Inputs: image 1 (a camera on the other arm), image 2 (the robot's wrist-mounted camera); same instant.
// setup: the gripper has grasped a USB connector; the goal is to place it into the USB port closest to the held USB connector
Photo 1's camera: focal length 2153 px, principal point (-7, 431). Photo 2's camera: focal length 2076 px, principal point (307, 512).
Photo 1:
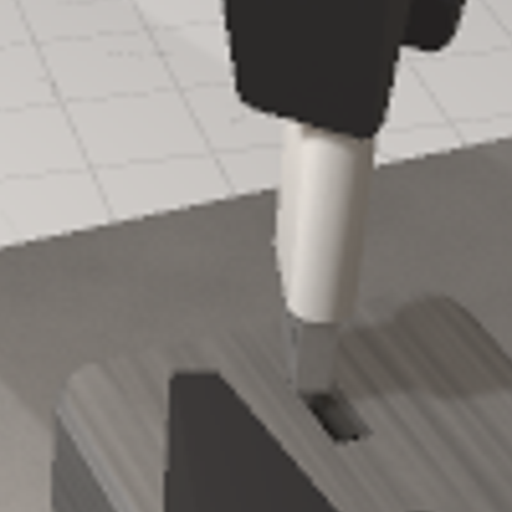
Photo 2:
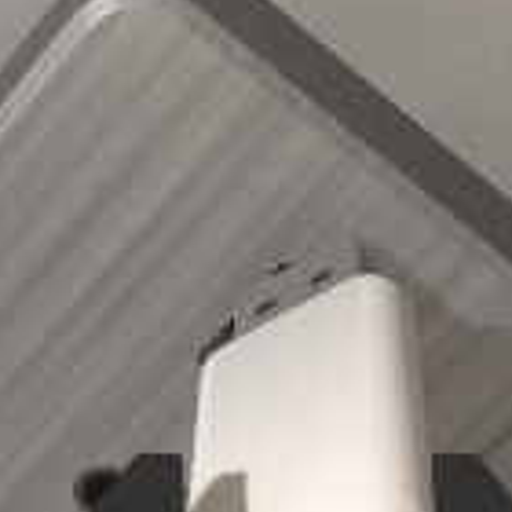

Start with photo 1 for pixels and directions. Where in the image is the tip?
(305, 360)
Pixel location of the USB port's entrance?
(330, 407)
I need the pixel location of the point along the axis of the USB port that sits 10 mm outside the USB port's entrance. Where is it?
(338, 337)
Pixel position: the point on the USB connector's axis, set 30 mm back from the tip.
(328, 140)
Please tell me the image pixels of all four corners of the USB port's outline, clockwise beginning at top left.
(286, 379), (325, 370), (374, 435), (335, 445)
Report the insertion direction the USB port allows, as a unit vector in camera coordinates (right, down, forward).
[0.01, 0.76, 0.65]
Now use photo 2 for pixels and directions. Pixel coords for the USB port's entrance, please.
(259, 327)
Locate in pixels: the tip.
(307, 283)
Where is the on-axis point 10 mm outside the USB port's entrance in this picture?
(257, 380)
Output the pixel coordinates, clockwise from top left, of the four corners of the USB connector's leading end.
(234, 295), (355, 230), (381, 272), (261, 336)
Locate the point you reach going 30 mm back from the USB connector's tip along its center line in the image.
(307, 459)
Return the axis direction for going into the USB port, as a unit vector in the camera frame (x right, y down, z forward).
[0.00, -0.52, 0.85]
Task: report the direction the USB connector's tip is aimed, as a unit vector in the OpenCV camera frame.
[0.00, -0.52, 0.85]
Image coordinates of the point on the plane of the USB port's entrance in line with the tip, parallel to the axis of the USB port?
(307, 274)
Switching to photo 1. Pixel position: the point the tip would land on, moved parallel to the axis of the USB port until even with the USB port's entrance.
(304, 373)
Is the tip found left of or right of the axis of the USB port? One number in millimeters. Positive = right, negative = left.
-3
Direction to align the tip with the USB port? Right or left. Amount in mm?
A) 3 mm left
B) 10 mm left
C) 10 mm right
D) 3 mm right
D
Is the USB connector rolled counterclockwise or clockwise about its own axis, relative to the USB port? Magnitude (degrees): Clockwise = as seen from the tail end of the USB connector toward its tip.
Clockwise, 19.0°
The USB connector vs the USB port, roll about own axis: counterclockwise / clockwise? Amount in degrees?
Clockwise, 19.0°
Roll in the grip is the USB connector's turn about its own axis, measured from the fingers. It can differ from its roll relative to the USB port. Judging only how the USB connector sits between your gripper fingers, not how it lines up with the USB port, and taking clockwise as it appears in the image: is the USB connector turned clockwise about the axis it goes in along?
No
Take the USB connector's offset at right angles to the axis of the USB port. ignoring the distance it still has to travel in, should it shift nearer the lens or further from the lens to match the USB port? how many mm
nearer the lens, 6 mm
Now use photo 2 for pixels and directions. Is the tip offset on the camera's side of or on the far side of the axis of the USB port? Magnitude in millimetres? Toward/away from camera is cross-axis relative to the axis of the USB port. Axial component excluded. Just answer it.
Camera's side, 5 mm
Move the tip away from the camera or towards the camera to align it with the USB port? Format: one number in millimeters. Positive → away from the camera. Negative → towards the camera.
+5
